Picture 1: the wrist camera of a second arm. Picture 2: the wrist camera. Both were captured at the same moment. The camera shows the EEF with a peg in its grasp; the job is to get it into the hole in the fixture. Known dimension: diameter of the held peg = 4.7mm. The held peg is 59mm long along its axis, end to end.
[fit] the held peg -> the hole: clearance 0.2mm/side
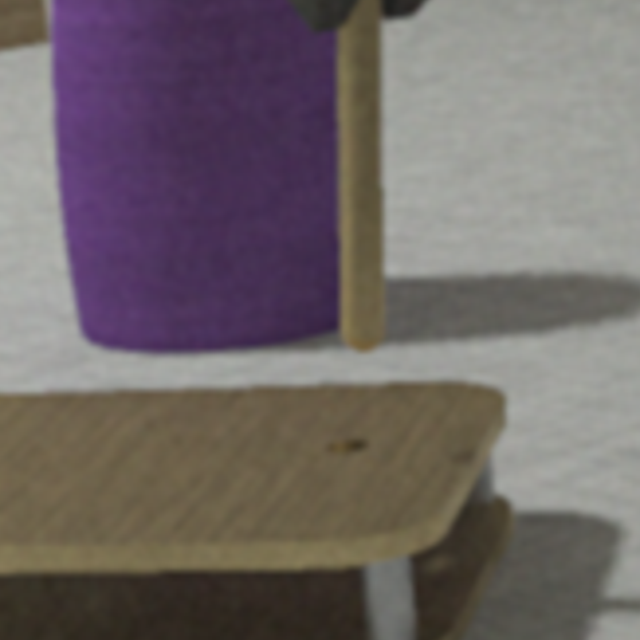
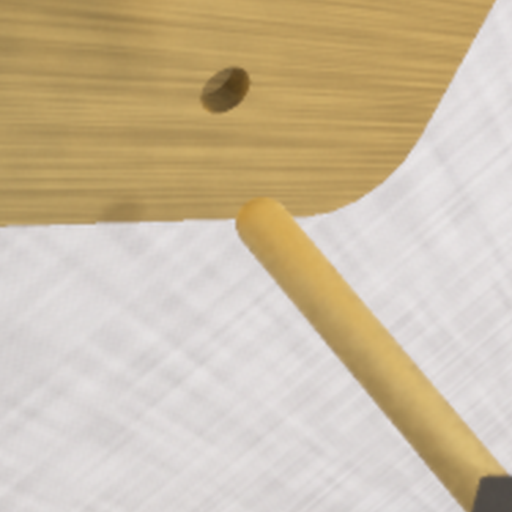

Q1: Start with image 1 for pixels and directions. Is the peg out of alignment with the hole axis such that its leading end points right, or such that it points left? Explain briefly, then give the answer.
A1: Leading end at [364, 352]
30 mm back along its center line: [360, 70]
If it were straight, that would be at [339, 73]
The difference has a component of 20.8 px right
At about 9.45 px/mm, that's 20.8 / 9.45 = 2.2 mm
Its rear end leans asin(2.2 / 30) = 4° that way, so its leading end points left
So: left
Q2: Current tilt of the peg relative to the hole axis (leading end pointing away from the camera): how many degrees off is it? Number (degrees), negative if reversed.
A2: -4
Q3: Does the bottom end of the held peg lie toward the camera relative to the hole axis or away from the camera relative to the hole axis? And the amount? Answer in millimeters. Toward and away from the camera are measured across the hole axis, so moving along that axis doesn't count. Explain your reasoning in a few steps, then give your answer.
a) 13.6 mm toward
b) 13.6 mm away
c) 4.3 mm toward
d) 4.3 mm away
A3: Image 1: leading end at [364, 352], hole at [348, 446]
Image 2: leading end at [247, 206], hole at [225, 90]
Let g be the gap along the axis, d the offset away from image 1's camera, and s the offset to the right in image 1
s ≈ 2.7 mm
In image 1 it looks 10.0 mm out along the axis: 0.96 g + 0.27 d = 10.0
In image 2 it looks -5.0 mm across the axis (right is positive): 0.75 d - 0.66 s = -5.0
Solving: g = 11.6 mm, d = -4.3 mm
So: c
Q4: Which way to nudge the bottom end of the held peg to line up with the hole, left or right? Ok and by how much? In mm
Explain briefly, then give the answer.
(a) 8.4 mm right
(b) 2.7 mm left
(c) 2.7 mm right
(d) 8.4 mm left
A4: Leading end at [364, 352], hole at [348, 446]
Gap along the axis ≈ 11.6 mm
Pushed straight in, it lands at [372, 454]
Its miss has a component of 23.7 px right
Scale that way ≈ 8.88 px/mm
Offset = 23.7 / 8.88 = 2.7 mm
So: b
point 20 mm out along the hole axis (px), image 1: [332, 271]
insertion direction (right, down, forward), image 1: [0.08, 0.92, 0.38]
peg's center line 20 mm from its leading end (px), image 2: [385, 371]
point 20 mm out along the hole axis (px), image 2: [349, 236]
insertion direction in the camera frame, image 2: [-0.61, -0.72, 0.33]
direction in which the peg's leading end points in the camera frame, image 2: [-0.63, -0.74, 0.24]
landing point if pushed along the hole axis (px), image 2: [178, 122]
